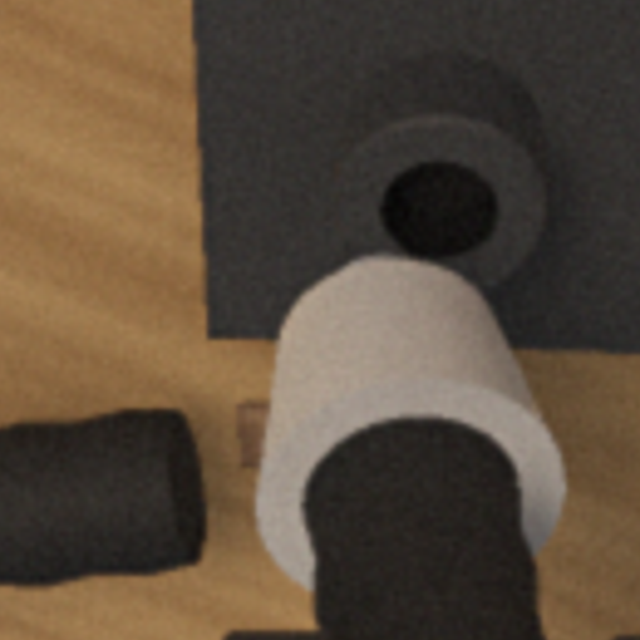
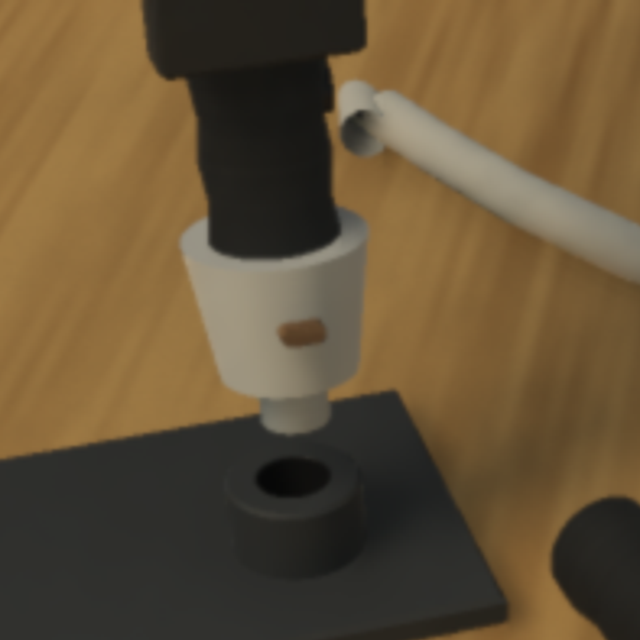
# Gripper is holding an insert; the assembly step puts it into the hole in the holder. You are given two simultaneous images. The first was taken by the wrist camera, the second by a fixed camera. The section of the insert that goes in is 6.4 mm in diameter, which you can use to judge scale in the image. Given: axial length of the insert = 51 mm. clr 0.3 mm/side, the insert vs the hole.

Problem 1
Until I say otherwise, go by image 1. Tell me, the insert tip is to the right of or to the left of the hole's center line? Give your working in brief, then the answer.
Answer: Tip at (379, 296), hole at (439, 212)
Gap along the axis ≈ 8.6 mm
Pushed straight in, it lands at (384, 212)
Its miss has a component of 55.2 px left
Scale that way ≈ 16.09 px/mm
Offset = 55.2 / 16.09 = 3.4 mm
=> Left

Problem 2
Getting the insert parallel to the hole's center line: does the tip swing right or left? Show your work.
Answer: Tip at (379, 296)
20 mm back along its center line: (414, 522)
If it were straight, that would be at (366, 521)
The difference has a component of 47.9 px right
At about 18.56 px/mm, that's 47.9 / 18.56 = 2.6 mm
Its tail end leans asin(2.6 / 20) = 7° that way, so its tip points left
=> Right

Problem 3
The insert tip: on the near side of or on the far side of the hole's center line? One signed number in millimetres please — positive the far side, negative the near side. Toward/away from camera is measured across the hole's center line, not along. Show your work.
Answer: Image 1: tip at (379, 296), hole at (439, 212)
Image 2: tip at (296, 419), hole at (293, 476)
Let g be the gap along the axis, d the offset away from image 1's camera, and s the offset to the right in image 1
s ≈ -3.4 mm
In image 1 it looks 5.0 mm out along the axis: 0.57 g + 0.82 d + 0.02 s = 5.0
In image 2 it looks 5.3 mm out along the axis: 0.83 g + 0.09 d + 0.55 s = 5.3
Solving: g = 8.6 mm, d = 0.2 mm
=> 0.2
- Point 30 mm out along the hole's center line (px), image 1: (430, 538)
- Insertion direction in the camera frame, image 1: [0.03, -0.73, 0.68]
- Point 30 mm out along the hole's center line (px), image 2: (265, 197)
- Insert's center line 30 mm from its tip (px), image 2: (259, 107)
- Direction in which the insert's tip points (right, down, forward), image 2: [0.03, 0.83, 0.56]
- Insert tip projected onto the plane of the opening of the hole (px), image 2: (303, 495)

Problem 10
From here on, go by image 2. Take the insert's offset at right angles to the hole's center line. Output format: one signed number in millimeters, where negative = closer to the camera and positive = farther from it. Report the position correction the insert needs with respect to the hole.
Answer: 3.3

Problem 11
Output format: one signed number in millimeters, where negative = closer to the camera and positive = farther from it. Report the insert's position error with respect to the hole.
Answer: -3.3
